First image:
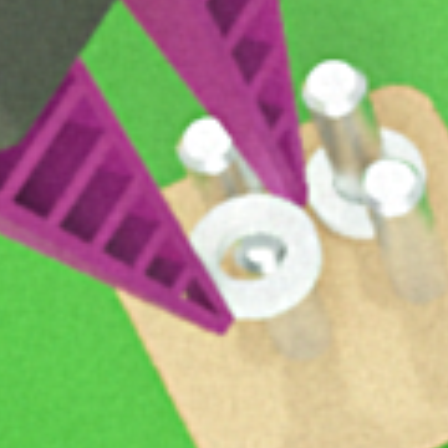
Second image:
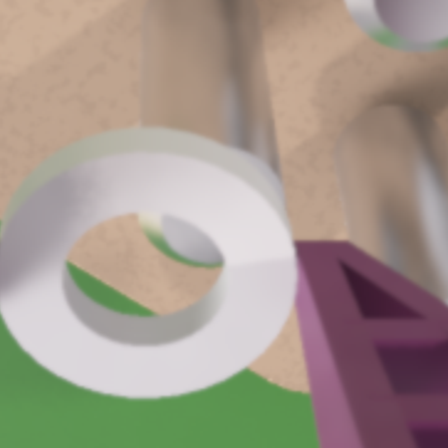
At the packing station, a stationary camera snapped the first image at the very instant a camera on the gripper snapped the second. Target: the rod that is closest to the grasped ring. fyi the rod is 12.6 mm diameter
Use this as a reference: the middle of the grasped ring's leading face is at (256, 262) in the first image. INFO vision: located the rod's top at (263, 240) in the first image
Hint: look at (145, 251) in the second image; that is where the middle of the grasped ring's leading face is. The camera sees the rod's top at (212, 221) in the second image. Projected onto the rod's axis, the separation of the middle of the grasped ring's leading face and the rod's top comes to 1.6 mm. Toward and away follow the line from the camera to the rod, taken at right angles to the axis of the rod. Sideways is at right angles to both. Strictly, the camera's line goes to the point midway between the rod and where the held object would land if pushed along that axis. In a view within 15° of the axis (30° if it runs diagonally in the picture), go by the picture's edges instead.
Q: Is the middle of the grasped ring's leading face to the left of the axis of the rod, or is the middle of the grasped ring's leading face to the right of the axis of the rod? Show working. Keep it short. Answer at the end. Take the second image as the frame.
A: Leading end at (145, 251), rod at (212, 221)
Gap along the axis ≈ 1.6 mm
Pushed straight on, it lands at (145, 240)
Its miss has a component of 67.5 px to the left
Scale that way ≈ 11.84 px/mm
Offset = 67.5 / 11.84 = 5.7 mm
Answer: Left
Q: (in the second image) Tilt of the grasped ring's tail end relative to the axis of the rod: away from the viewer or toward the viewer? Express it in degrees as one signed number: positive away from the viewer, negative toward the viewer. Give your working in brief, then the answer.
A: If it were straight, the grasped ring would be seen about 36° from end-on
It's seen about 36° from end-on
Its tail end leans 36 - 36 = 0°
Answer: 0
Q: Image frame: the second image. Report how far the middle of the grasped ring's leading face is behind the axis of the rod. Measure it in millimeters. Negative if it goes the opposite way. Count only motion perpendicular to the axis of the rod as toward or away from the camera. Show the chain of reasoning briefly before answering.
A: The second image: leading end at (145, 251), rod at (212, 221)
The first image: leading end at (256, 262), rod at (263, 240)
Let g be the gap along the axis, d the offset away from the second image's camera, and s the offset to the right in the second image
s ≈ -5.7 mm
In the second image it looks 2.2 mm out along the axis: 0.57 g + 0.82 d + 0.03 s = 2.2
In the first image it looks -3.4 mm out along the axis: 0.56 g - 0.6 d + 0.57 s = -3.4
Solving: g = 1.6 mm, d = 1.8 mm
Answer: 1.8
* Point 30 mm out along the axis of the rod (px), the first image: (226, 152)
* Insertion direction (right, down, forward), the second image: [0.01, -0.52, 0.86]
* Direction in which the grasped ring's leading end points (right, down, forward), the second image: [0.00, -0.51, 0.86]
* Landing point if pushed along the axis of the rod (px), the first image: (258, 266)
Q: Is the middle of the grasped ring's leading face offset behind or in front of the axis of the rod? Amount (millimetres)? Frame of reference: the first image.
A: 5.2 mm in front
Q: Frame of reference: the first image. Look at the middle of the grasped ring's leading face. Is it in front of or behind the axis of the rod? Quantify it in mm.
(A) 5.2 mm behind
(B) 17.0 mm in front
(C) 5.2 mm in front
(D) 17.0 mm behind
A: C
